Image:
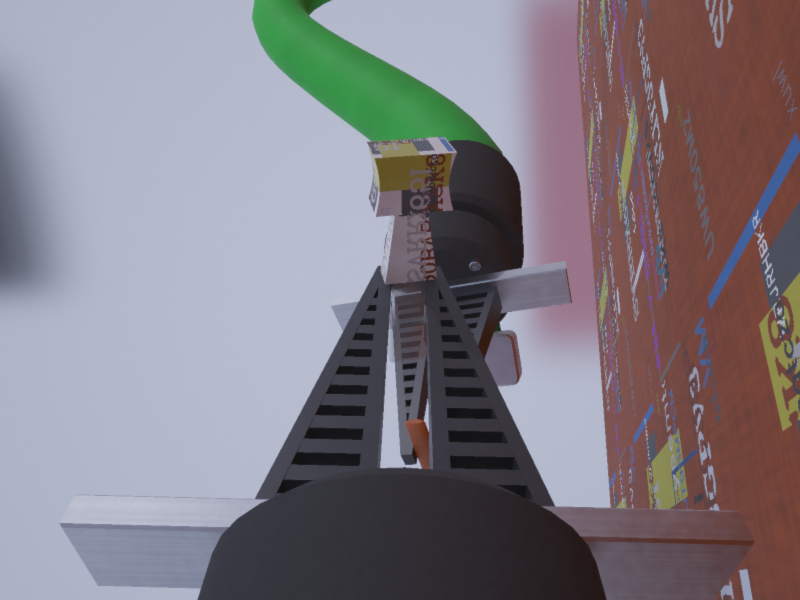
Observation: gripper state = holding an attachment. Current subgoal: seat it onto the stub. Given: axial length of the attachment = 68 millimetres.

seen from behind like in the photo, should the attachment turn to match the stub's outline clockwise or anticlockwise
clockwise
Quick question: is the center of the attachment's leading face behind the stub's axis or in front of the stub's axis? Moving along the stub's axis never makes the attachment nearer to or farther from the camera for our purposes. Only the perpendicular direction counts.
behind
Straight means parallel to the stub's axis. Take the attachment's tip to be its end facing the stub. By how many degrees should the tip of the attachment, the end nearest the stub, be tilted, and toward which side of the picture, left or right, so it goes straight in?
15° to the right
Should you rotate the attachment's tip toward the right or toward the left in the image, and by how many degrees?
Toward the right, 15°
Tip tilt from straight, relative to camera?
9° away from the camera.
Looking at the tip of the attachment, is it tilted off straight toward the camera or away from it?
Away
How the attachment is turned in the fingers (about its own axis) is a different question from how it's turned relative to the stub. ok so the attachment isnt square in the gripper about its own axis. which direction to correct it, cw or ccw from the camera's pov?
cw
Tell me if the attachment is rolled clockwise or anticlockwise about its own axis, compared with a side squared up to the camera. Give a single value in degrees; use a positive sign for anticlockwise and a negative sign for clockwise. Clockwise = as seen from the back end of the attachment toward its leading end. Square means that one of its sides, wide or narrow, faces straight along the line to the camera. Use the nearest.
13
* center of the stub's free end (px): (414, 421)
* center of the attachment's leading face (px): (407, 350)
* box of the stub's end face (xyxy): [407, 419, 422, 423]
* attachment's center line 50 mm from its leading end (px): (409, 210)
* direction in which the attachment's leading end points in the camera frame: [-0.01, 0.82, 0.57]
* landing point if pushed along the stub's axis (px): (424, 401)
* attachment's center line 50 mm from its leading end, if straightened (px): (359, 210)
